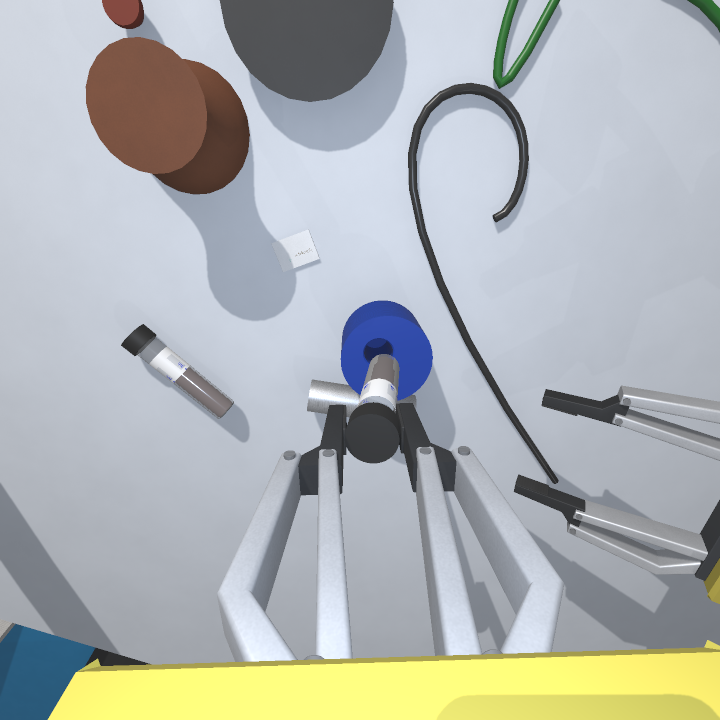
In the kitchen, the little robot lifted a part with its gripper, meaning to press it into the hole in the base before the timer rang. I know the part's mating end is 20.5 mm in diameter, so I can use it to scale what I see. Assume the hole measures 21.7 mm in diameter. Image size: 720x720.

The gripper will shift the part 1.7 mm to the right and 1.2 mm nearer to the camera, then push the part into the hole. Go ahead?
Not yet. That move goes the wrong way. Swing the part's tail end 7 degrees to the right and 4 degrees further from the camera, pivoting on its tip. Move the part 1.7 mm to the left and 1.2 mm nearer to the camera. Then guide it straight in.

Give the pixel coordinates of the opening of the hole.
[378, 353]

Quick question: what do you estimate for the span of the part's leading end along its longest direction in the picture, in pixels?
27

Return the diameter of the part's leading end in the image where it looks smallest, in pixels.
25

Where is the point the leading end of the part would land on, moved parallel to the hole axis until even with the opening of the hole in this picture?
[381, 354]

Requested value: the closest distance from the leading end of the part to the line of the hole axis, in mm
2.1
